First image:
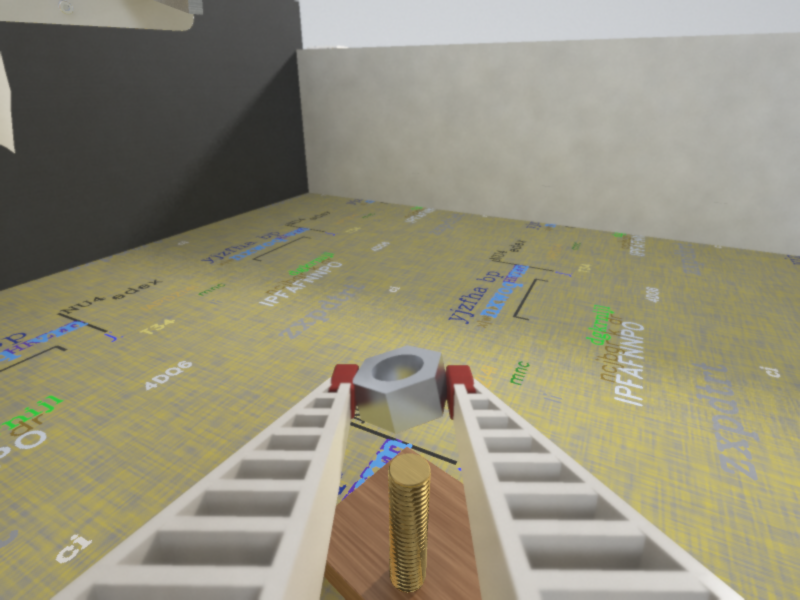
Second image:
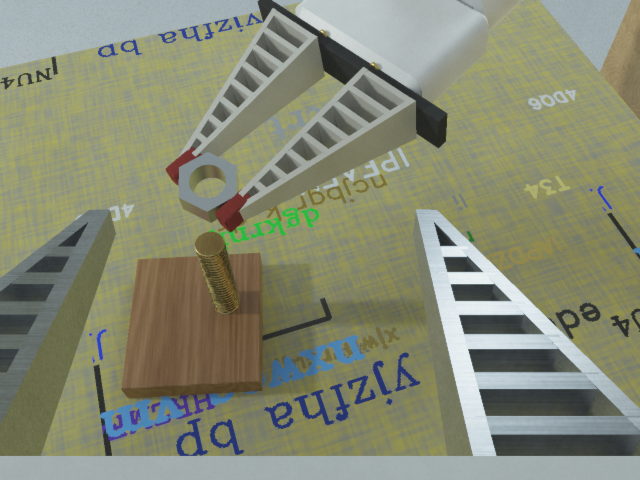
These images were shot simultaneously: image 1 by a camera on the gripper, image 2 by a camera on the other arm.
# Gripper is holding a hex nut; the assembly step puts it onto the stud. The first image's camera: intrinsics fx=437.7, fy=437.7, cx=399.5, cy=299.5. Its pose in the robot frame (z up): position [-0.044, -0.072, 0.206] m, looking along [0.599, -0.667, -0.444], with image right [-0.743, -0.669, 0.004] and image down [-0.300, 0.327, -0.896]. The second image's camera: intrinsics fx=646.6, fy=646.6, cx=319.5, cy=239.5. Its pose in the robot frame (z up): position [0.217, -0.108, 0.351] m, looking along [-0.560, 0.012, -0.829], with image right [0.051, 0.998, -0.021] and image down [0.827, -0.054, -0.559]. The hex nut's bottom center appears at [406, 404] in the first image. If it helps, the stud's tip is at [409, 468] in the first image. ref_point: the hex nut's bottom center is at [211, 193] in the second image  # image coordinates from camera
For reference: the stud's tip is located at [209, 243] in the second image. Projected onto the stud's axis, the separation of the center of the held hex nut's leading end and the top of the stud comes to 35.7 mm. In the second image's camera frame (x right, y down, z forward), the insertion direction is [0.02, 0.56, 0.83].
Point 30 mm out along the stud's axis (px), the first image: [410, 403]
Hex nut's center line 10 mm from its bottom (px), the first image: [399, 377]
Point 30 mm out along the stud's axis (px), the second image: [198, 208]
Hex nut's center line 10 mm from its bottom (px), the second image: [208, 184]
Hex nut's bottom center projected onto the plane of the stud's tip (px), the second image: [222, 236]
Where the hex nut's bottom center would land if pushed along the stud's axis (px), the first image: [405, 484]

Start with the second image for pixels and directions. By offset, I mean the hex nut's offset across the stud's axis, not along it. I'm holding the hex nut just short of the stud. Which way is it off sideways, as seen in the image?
Right.

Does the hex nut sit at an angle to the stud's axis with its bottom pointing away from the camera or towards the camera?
Away

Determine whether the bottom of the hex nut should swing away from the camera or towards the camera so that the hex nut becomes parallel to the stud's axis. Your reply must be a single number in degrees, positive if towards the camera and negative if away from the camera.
+14.1

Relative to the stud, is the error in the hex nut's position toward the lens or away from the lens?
Away from the lens

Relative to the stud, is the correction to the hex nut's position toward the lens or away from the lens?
Toward the lens

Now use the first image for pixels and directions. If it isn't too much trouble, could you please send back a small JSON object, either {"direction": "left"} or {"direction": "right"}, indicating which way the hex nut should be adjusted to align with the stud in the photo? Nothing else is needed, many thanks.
{"direction": "right"}

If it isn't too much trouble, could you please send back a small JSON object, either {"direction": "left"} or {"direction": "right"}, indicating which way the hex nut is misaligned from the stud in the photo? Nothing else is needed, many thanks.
{"direction": "left"}
